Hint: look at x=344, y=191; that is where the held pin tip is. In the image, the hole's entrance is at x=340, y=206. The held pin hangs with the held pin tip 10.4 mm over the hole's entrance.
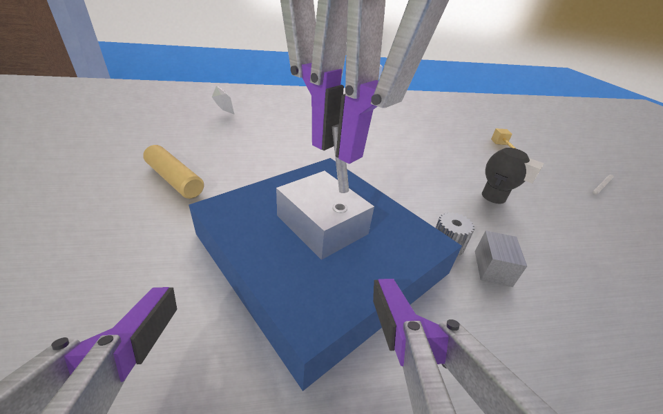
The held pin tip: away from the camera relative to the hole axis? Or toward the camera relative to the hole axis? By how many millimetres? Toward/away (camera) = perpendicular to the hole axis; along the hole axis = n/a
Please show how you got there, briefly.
Tip at x=344, y=191, hole at x=340, y=206
Gap along the axis ≈ 10.4 mm
Pushed straight in, it lands at x=342, y=204
Its miss has a component of 2.6 px away from the camera
Scale that way ≈ 0.97 px/mm
Offset = 2.6 / 0.97 = 2.7 mm
So: 2.7 mm away

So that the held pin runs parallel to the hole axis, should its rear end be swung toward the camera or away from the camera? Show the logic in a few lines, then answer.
Tip at x=344, y=191
30 mm back along its center line: x=338, y=142
If it were straight, that would be at x=349, y=146
The difference has a component of 4.2 px away from the camera
At about 0.81 px/mm, that's 4.2 / 0.81 = 5.2 mm
Its rear end leans asin(5.2 / 30) = 10° that way, so its tip points toward the camera
So: toward
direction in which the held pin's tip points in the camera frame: [0.11, 0.89, 0.44]
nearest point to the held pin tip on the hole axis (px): x=341, y=193
